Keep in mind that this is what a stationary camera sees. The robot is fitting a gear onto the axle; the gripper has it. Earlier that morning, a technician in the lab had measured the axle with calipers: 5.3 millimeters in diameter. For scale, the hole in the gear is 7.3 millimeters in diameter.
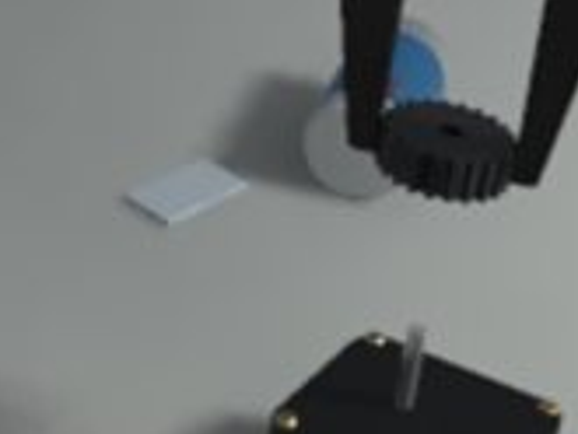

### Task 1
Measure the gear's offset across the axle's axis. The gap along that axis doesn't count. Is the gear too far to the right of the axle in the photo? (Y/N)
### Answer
N
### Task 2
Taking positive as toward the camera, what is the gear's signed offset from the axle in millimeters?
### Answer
-11.6 mm
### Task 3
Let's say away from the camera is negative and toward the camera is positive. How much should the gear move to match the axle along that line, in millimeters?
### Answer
+11.6 mm
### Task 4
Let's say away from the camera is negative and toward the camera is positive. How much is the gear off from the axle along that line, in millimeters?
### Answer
-11.6 mm
